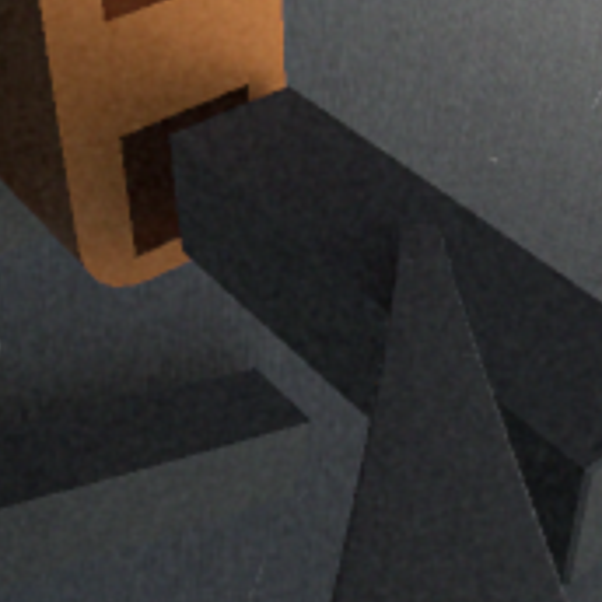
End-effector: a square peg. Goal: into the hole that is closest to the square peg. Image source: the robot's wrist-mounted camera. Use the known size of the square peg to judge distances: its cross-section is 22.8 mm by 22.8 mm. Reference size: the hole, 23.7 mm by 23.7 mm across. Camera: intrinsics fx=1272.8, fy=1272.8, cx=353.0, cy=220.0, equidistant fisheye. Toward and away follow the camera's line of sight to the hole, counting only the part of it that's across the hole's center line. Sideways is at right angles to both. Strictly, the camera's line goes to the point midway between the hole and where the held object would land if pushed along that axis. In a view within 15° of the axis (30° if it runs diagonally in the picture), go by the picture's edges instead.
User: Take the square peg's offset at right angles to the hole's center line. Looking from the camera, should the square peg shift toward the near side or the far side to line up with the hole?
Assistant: Near side
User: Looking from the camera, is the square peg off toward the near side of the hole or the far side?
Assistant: Far side
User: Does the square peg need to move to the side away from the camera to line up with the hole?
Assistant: No
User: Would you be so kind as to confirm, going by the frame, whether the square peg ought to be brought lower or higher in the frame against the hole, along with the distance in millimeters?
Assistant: Lower, 4.9 mm
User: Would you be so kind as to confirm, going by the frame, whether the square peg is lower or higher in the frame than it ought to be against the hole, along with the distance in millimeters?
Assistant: Higher, 4.9 mm
